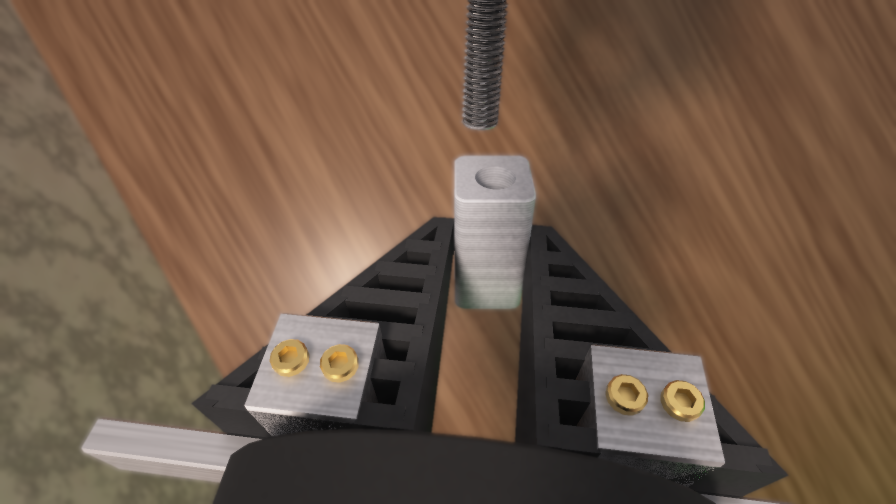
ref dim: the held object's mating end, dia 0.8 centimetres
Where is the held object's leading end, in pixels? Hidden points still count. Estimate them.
(479, 123)

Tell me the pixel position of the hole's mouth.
(495, 177)

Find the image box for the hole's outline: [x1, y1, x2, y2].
[475, 166, 515, 189]

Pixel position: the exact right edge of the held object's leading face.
(497, 124)

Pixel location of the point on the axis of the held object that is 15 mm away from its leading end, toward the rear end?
(484, 48)

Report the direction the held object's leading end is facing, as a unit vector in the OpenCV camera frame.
[-0.02, 0.78, 0.63]

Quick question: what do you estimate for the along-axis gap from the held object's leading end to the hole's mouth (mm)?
9.6 mm

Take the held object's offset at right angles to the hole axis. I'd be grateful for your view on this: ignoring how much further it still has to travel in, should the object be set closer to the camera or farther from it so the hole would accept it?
closer

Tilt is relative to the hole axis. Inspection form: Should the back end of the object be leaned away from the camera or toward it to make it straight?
The back end should be leaned 5° toward the camera.

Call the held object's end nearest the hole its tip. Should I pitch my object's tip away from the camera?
Yes.

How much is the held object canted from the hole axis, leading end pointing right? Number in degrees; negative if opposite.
-1

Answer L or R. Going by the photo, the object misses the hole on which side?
L
